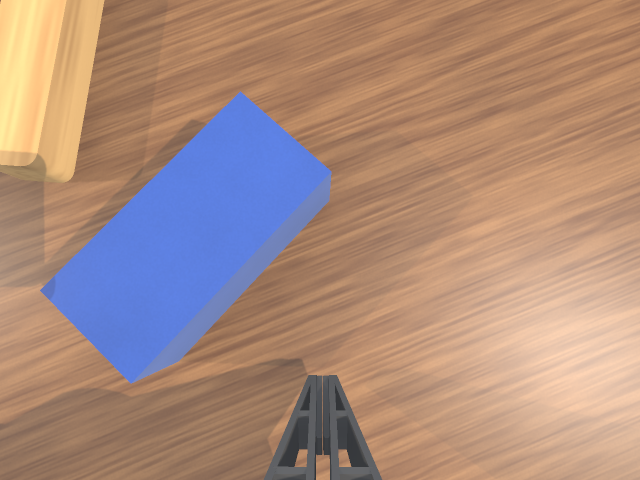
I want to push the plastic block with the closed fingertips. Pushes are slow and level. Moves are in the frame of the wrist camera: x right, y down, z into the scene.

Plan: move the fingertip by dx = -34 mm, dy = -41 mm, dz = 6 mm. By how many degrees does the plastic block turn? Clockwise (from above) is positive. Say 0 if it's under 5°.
0

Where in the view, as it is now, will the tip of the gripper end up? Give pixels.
(222, 255)
